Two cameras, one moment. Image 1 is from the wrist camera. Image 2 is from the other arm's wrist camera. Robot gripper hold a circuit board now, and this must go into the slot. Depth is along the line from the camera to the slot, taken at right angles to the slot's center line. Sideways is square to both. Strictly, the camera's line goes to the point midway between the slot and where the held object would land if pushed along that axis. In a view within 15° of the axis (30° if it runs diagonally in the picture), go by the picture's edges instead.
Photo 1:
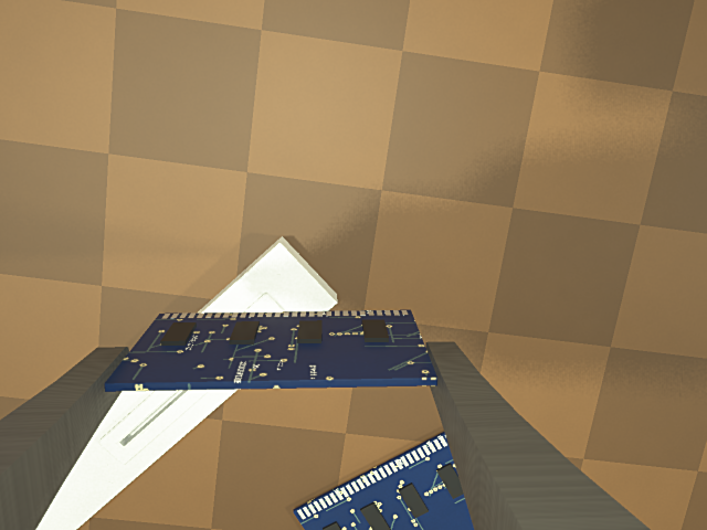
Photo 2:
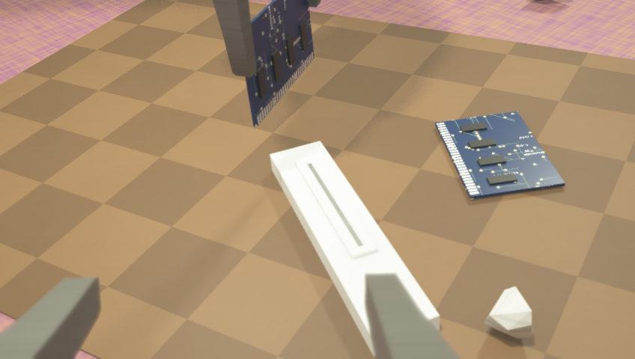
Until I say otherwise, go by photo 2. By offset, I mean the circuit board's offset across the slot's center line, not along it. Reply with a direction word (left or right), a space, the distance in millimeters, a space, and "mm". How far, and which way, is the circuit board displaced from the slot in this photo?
left 14.0 mm

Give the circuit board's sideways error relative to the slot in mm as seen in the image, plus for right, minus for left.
-14.0 mm

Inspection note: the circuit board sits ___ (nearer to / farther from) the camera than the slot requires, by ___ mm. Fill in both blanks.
Farther from, 40.4 mm

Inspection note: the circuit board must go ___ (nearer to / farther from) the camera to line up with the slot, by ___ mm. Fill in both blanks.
Nearer to, 40.4 mm

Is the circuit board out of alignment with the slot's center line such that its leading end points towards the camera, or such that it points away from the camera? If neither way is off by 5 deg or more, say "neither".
neither

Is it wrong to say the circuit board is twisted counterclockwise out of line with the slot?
Yes

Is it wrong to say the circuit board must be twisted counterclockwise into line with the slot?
No
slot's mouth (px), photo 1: [192, 382]
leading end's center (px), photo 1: [286, 314]
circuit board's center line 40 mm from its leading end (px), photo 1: [272, 384]
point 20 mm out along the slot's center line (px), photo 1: [177, 413]
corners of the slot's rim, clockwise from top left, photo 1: [119, 442], [263, 315], [268, 320], [124, 446]
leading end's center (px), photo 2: [286, 90]
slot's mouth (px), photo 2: [333, 200]
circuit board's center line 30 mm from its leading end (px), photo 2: [277, 24]
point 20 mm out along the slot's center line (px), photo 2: [328, 159]
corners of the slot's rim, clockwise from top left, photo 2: [307, 163], [311, 162], [363, 243], [358, 244]
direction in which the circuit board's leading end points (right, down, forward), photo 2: [0.09, 0.80, 0.59]
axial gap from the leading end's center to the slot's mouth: 30.2 mm
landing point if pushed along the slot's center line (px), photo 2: [293, 149]
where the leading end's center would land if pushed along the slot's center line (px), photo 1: [292, 280]
